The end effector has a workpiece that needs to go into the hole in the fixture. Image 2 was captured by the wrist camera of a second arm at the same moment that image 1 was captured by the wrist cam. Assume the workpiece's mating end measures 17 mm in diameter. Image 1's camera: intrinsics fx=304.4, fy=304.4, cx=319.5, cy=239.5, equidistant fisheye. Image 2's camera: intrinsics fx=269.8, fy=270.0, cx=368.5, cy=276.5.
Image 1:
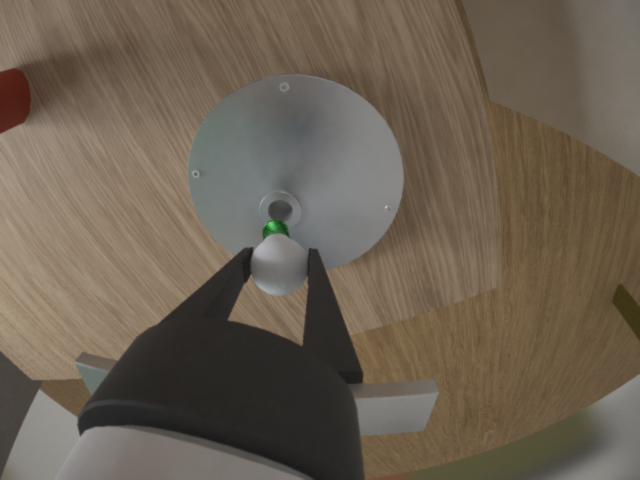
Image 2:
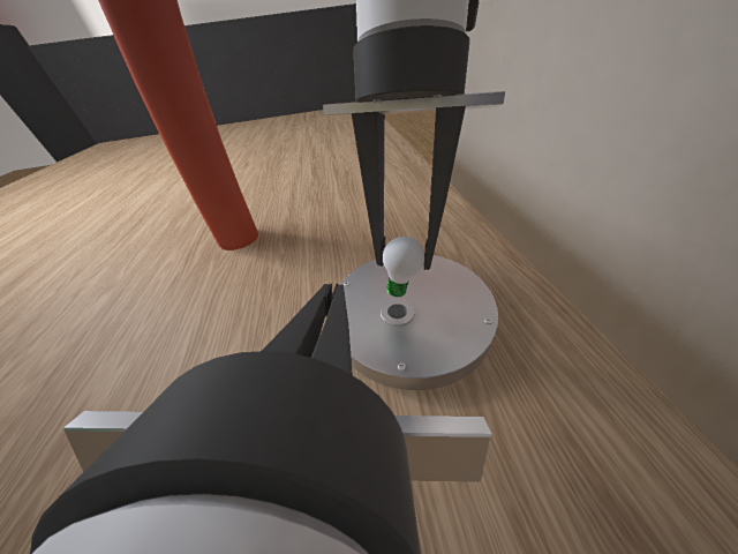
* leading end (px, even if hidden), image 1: [275, 230]
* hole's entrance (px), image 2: [397, 311]
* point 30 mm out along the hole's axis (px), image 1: [274, 234]
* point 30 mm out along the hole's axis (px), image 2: [396, 287]
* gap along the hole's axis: 26 mm
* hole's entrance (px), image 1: [280, 211]
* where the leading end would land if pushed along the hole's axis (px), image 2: [397, 310]
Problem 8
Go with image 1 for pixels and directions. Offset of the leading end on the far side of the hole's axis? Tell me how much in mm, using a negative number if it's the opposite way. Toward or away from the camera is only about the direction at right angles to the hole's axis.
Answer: 0
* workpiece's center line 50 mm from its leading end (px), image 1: [281, 282]
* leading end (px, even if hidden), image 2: [396, 290]
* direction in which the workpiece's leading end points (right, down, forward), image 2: [-0.08, 0.72, 0.69]
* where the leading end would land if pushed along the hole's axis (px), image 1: [280, 210]
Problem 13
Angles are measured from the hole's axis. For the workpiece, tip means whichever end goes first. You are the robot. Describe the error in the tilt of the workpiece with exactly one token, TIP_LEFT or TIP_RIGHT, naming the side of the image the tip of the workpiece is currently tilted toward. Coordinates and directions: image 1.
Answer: TIP_LEFT
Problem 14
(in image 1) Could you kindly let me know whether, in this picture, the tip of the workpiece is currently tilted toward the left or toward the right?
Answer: The tip is tilted toward the left.
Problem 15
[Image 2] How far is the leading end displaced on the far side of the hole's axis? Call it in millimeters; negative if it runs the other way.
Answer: +1
